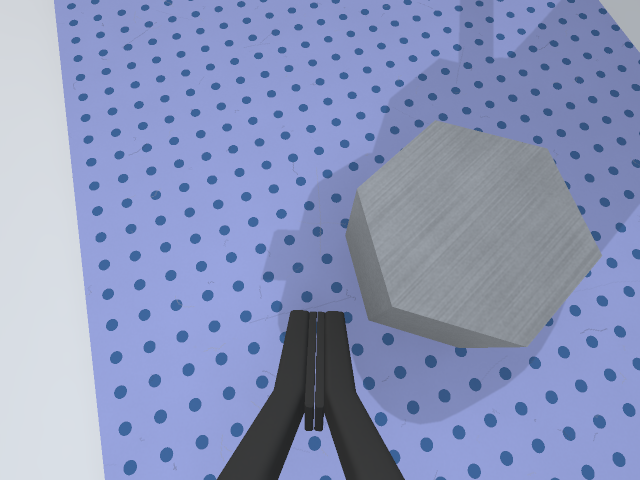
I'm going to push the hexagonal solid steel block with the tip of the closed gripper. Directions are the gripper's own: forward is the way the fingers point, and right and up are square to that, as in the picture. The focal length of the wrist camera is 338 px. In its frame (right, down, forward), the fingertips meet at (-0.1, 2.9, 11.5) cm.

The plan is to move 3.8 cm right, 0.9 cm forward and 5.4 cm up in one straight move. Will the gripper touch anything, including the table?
Yes
